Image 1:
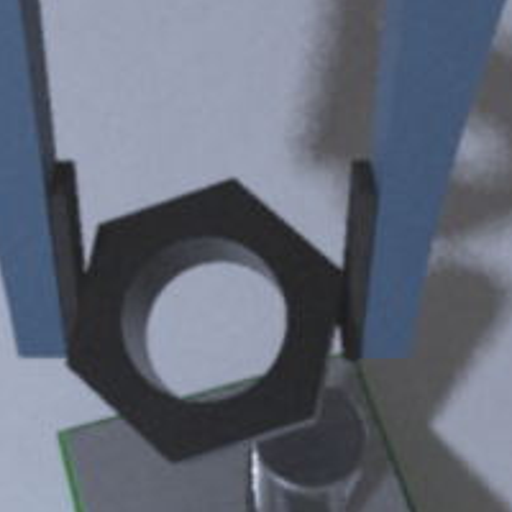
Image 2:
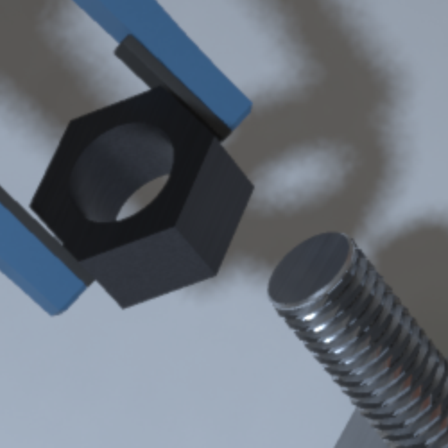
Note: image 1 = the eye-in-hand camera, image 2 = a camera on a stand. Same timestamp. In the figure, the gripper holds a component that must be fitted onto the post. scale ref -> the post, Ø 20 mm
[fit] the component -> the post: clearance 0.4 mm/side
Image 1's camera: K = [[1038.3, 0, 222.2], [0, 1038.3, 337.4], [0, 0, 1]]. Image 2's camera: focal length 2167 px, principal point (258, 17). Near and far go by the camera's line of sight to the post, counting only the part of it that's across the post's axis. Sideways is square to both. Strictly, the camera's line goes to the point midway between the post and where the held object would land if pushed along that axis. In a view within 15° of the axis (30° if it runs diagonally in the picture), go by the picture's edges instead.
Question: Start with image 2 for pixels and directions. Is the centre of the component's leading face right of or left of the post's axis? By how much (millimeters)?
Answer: left, 15 mm
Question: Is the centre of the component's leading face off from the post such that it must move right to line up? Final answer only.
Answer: yes
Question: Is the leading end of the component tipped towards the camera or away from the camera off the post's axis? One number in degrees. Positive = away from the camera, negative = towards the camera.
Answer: +20
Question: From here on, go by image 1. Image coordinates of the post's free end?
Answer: (309, 433)
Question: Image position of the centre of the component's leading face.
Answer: (219, 334)
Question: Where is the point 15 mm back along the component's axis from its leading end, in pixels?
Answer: (205, 320)
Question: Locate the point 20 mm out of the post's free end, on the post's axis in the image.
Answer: (318, 386)
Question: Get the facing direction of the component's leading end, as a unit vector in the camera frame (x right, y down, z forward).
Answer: [0.11, 0.12, 0.99]
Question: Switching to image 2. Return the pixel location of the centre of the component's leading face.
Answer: (163, 221)
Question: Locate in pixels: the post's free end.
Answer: (308, 267)
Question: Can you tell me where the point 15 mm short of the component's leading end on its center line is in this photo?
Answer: (125, 177)
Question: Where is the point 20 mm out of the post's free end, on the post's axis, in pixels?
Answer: (249, 194)
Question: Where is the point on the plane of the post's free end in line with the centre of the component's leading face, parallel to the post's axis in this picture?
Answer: (244, 318)
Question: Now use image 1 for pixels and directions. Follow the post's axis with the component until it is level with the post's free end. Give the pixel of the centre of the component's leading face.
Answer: (221, 404)
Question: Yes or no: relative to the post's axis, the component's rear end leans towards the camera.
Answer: yes
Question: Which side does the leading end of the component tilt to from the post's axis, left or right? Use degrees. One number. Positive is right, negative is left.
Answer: +4
